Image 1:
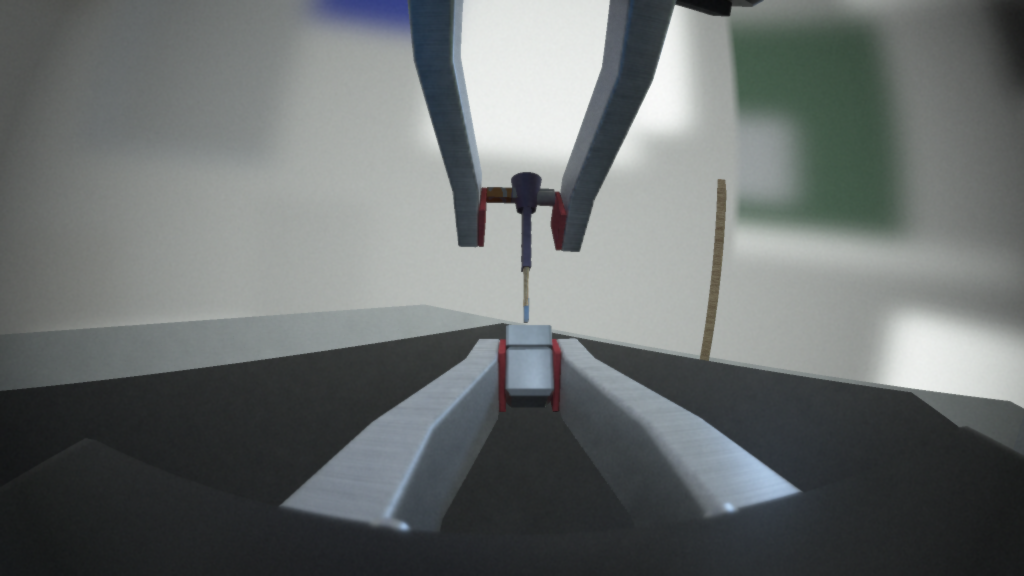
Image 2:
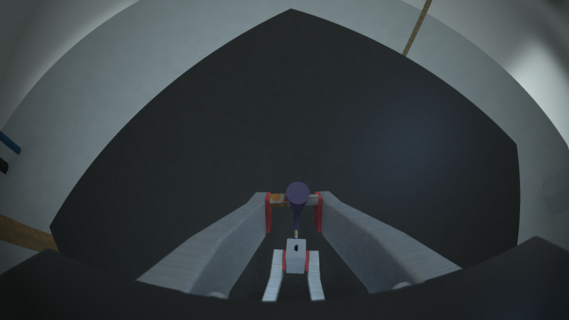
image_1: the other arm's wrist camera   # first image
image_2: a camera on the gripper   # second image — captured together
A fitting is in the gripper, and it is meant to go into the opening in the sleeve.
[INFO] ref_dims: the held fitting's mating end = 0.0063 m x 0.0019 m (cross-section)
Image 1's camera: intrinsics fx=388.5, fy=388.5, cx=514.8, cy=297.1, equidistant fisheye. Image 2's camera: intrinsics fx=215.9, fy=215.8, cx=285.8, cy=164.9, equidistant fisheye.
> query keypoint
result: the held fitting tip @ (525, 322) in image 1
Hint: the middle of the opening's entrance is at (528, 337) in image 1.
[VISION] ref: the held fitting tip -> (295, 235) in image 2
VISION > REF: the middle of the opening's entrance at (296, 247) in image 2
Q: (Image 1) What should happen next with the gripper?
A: Swing the fitting's tail end 20° away from the camera, pivoting on its tip. Roll it 4° clockwise, as seen from its tail end. Shift the fitting 0.0007 m right and 0.0056 m towards the camera. Then push it straight in.
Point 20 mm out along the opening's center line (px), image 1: (527, 289)
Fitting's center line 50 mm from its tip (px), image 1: (526, 201)
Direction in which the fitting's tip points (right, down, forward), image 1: [-0.01, 0.99, -0.17]
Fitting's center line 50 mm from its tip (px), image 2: (297, 201)
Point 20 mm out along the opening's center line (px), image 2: (296, 230)
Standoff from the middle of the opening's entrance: 0.0086 m
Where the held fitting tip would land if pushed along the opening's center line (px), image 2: (295, 242)
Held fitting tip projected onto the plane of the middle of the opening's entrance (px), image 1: (526, 343)
